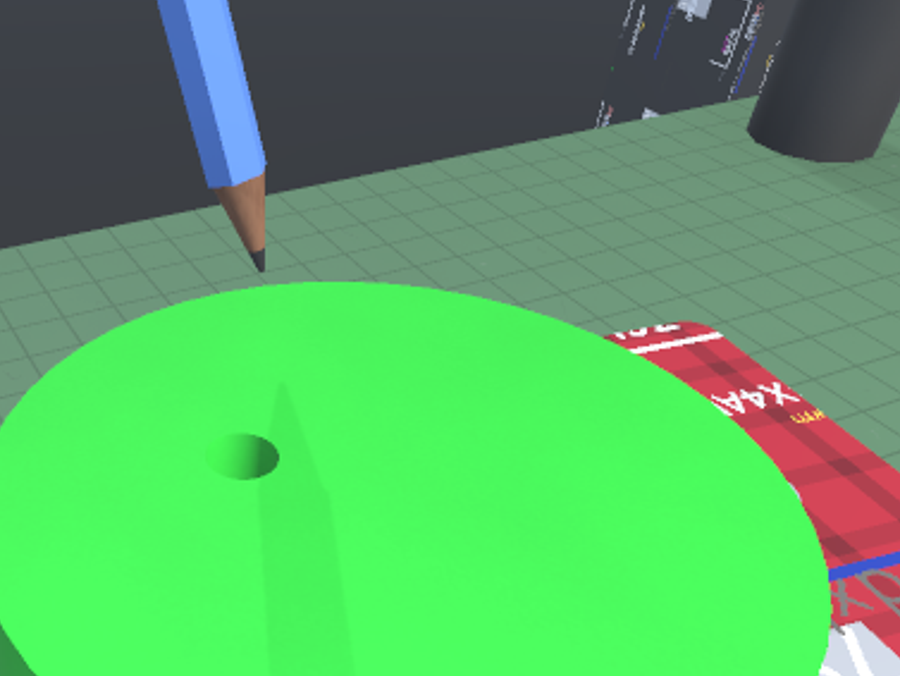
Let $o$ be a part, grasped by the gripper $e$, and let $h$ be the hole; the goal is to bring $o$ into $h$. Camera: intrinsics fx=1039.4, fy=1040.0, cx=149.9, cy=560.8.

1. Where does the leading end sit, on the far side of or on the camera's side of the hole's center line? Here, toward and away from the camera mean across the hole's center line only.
far side

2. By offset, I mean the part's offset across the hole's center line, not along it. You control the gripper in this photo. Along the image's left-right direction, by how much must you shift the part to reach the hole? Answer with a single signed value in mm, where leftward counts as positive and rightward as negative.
+1.1 mm

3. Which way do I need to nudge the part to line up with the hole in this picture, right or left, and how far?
Left, 1.1 mm

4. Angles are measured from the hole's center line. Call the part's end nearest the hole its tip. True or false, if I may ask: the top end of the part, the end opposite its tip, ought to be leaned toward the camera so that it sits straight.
True

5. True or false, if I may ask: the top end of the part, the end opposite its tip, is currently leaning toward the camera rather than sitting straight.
False

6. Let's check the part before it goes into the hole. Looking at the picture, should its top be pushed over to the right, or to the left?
Right

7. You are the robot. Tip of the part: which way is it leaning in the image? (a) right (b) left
a

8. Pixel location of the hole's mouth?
(241, 455)

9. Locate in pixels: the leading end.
(262, 271)

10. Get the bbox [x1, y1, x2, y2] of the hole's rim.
[204, 433, 279, 479]

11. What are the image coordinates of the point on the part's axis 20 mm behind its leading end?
(229, 143)

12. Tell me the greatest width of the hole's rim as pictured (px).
74 px

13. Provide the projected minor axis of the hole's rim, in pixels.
46 px

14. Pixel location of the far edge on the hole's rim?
(243, 433)

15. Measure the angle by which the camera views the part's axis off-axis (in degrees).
70°

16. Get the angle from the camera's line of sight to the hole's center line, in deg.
52°

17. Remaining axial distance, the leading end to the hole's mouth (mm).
9.4 mm

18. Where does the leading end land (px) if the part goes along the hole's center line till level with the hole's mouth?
(258, 323)
